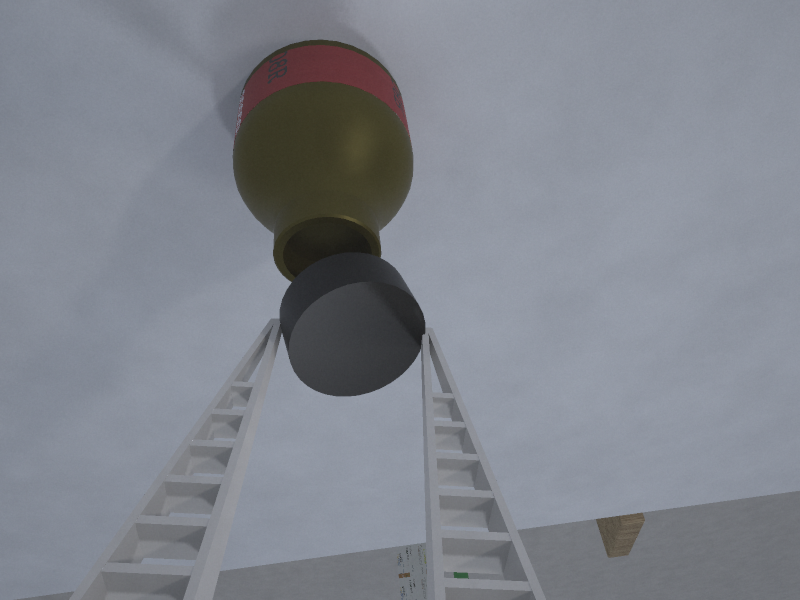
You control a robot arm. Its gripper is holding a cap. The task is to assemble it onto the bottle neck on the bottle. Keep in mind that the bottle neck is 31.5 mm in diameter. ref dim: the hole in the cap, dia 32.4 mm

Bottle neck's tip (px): (327, 256)
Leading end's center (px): (345, 309)
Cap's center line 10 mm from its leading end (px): (353, 329)
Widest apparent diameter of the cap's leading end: 131 px
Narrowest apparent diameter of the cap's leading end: 105 px
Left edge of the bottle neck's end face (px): (275, 258)
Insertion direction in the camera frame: [-0.10, -0.74, 0.67]
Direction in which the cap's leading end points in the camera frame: [-0.31, -0.53, 0.79]
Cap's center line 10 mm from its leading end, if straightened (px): (346, 337)
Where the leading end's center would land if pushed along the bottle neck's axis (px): (342, 269)
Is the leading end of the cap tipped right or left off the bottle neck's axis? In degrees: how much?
Left, 12°
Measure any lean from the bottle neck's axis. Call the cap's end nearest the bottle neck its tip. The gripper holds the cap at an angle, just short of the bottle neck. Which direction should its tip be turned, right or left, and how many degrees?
Right, 12 degrees
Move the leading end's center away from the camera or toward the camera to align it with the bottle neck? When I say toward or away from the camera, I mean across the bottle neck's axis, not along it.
Toward
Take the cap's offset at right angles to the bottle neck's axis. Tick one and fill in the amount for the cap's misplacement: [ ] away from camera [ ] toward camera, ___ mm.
Away from camera, 5.4 mm
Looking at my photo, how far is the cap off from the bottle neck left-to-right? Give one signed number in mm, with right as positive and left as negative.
+4.2 mm
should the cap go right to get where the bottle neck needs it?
no
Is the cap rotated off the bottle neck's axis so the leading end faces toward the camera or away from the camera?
Away
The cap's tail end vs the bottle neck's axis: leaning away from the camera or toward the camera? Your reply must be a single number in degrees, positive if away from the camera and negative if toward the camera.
-14
